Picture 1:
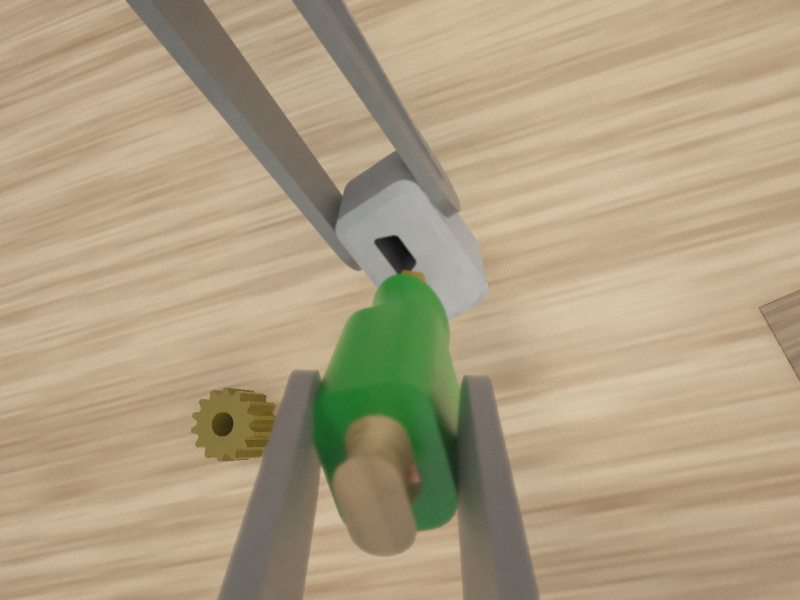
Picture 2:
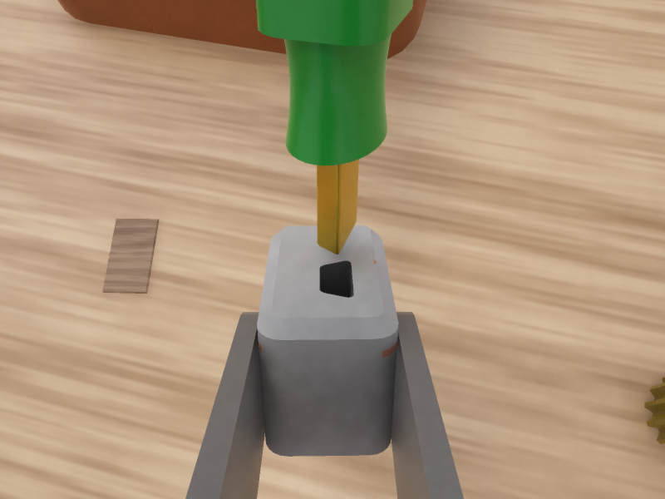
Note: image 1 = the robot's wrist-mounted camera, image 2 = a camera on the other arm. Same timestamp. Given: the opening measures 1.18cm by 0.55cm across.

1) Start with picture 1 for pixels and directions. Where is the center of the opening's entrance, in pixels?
(397, 254)
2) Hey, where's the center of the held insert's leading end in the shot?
(417, 290)
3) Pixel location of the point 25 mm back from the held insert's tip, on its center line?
(408, 337)
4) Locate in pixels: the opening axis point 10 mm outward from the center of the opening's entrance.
(396, 274)
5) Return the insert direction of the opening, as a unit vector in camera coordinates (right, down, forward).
[0.01, -0.48, 0.88]
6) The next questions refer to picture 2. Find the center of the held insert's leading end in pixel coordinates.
(335, 235)
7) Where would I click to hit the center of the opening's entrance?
(336, 278)
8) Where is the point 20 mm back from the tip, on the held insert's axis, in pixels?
(337, 130)
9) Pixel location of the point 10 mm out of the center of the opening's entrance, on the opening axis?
(336, 224)
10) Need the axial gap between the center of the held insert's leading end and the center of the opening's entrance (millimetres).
4
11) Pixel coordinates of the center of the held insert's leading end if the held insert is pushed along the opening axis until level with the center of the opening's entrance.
(335, 253)
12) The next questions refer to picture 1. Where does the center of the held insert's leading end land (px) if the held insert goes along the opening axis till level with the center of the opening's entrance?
(417, 282)
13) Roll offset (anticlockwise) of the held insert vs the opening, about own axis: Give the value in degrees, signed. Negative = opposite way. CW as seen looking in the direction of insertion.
-19
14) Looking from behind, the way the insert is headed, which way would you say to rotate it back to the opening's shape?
Counterclockwise.
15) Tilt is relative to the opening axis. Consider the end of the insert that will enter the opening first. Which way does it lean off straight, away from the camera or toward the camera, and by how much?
Away from the camera, 6°
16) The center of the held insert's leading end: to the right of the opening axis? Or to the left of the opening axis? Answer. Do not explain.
Right
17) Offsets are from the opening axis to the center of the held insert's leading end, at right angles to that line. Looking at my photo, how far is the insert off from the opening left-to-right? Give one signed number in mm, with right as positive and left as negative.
+5 mm
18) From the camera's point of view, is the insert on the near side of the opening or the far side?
The far side.
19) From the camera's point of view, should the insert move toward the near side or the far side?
Toward the near side.
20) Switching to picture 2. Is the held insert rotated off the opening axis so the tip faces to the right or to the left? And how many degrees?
1° left
